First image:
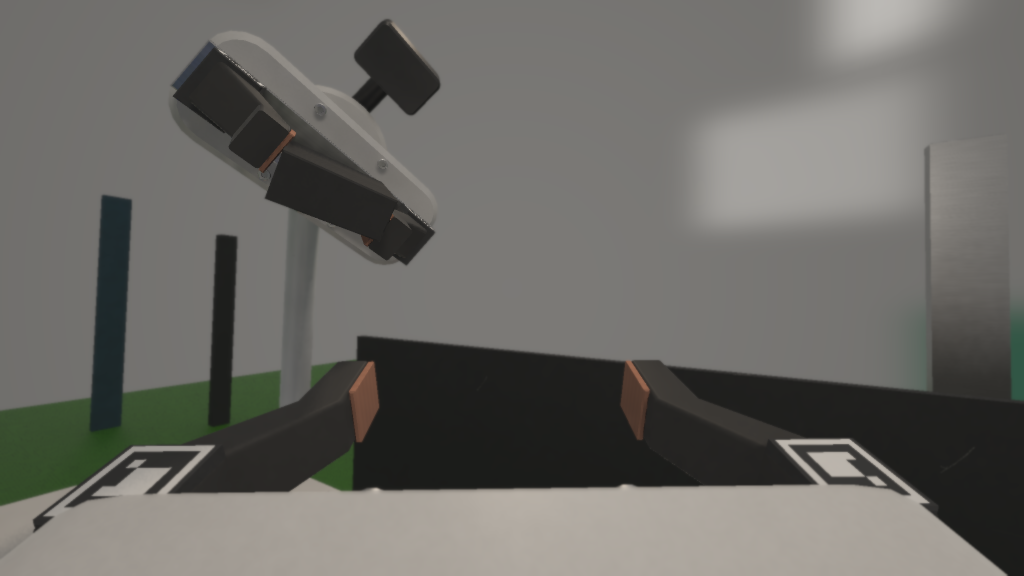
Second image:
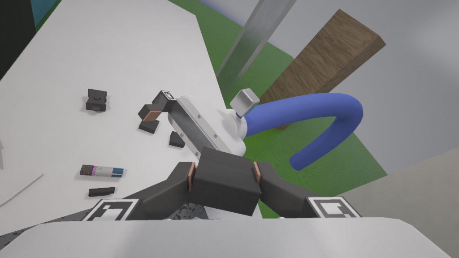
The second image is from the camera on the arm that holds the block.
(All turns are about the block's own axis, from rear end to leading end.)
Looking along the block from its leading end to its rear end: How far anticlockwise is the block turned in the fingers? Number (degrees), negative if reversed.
16
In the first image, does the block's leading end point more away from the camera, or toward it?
toward
